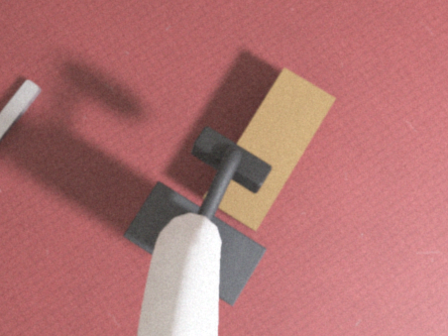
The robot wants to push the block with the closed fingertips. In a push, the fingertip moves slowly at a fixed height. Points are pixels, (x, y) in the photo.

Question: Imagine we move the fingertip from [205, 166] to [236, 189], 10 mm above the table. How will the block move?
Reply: It slides, and turns counterclockwise by about 20° (seen from above).
